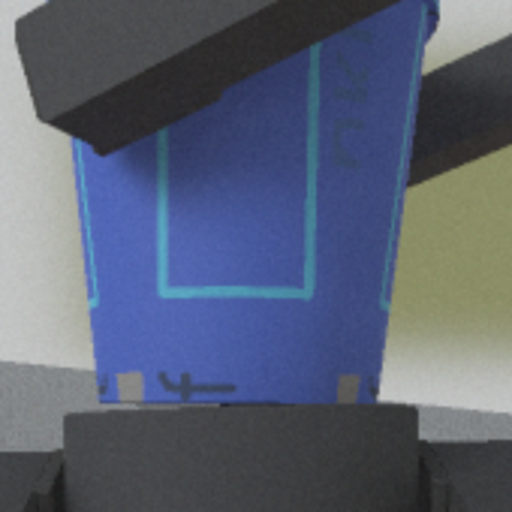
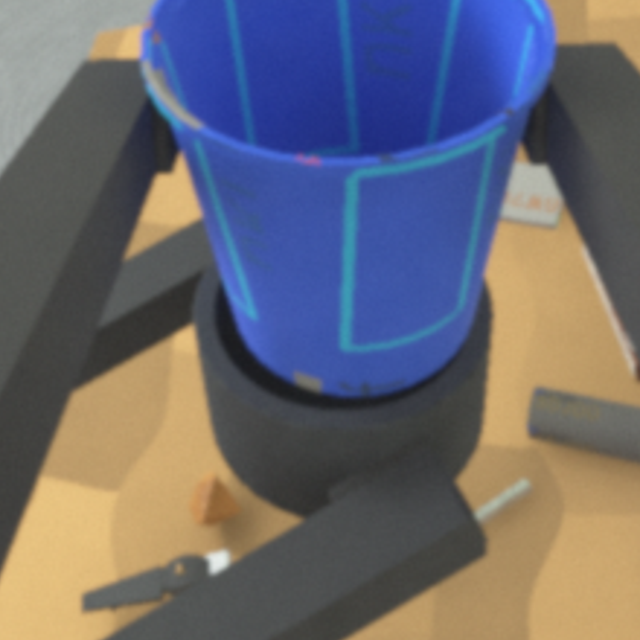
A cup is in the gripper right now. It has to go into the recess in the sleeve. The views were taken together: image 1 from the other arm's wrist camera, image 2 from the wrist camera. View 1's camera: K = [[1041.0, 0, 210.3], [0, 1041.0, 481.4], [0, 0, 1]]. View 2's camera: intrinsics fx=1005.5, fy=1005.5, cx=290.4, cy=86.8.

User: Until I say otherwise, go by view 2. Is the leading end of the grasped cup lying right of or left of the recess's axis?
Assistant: Right

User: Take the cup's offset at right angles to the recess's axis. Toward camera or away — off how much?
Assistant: 1.1 mm away from the camera.

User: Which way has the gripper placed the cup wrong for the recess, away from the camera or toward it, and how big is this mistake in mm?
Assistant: Away from the camera, 1.1 mm.

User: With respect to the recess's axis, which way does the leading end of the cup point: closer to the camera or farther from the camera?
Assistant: Farther

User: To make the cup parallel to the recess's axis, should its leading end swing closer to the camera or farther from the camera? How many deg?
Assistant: 2.3° closer

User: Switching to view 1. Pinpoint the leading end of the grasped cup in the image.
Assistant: [237, 404]

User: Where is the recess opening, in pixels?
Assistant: [239, 410]

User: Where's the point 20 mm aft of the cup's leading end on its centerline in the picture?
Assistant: [239, 268]

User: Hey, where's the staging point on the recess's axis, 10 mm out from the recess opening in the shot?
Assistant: [237, 341]

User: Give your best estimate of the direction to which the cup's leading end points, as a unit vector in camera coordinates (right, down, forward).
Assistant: [-0.01, 1.00, 0.06]

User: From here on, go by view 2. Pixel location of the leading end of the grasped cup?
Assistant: [353, 292]

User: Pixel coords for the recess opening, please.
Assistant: [341, 301]

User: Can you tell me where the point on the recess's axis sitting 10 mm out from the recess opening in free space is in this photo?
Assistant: [340, 260]

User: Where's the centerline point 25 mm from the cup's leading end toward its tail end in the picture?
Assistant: [350, 187]

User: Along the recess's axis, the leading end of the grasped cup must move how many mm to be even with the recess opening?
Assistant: 1.0 mm

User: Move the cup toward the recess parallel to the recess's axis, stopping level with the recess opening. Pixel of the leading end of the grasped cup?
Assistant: [353, 296]

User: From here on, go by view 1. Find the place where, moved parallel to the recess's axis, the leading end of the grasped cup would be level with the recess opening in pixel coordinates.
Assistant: [237, 410]

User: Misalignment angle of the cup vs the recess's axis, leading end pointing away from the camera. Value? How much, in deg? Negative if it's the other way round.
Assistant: 0.9

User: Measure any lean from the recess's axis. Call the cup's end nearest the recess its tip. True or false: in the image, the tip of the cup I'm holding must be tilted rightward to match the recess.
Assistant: True
